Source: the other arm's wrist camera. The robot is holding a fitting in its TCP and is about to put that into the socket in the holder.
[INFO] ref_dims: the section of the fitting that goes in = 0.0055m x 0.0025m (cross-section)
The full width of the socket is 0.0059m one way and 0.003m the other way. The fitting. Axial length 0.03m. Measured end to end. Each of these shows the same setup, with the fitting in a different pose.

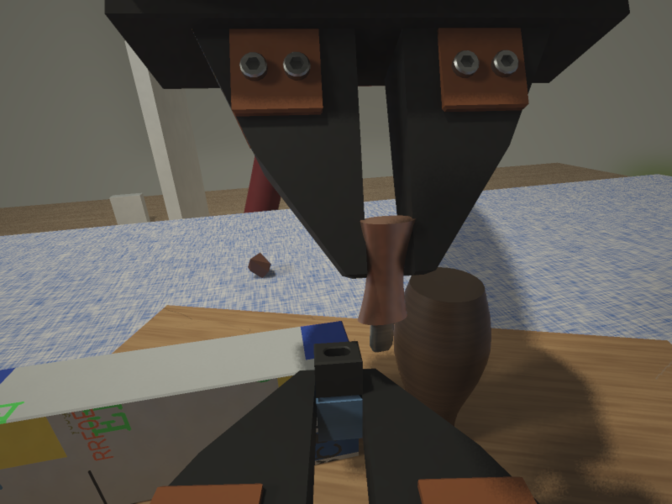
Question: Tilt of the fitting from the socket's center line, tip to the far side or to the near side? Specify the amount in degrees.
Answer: Far side, 2 deg

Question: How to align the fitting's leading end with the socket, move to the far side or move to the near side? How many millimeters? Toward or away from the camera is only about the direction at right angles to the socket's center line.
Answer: Near side, 1 mm

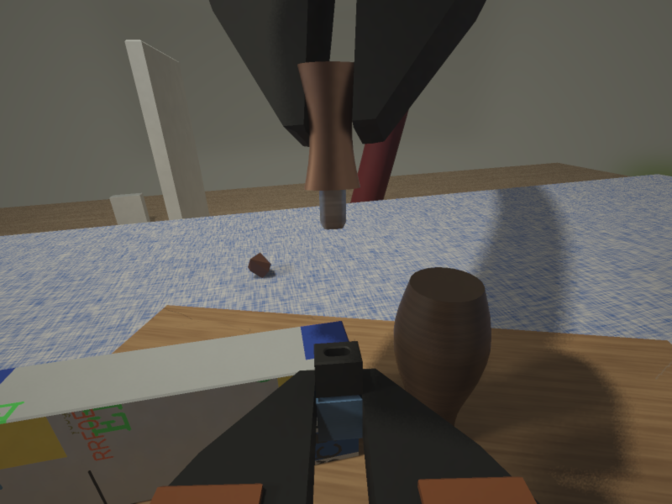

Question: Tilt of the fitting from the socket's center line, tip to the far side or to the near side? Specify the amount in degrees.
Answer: 0 deg

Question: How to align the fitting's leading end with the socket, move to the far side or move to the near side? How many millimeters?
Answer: Near side, 4 mm

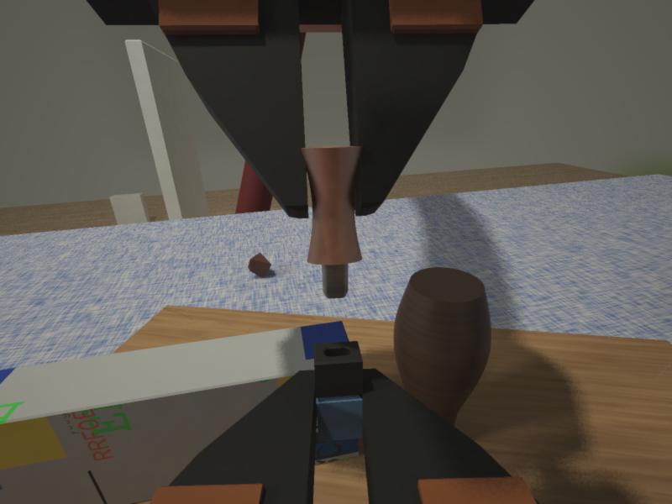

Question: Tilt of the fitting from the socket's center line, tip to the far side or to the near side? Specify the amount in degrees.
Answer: 0 deg

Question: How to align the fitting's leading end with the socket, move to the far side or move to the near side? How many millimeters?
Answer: 0 mm

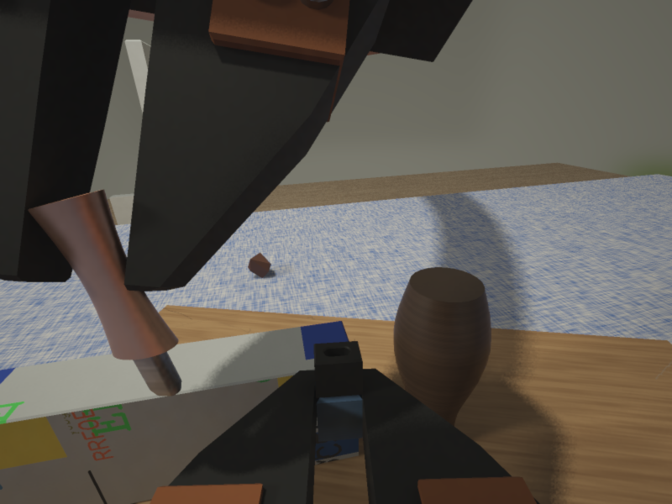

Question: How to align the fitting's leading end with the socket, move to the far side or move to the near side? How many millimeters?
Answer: Far side, 16 mm
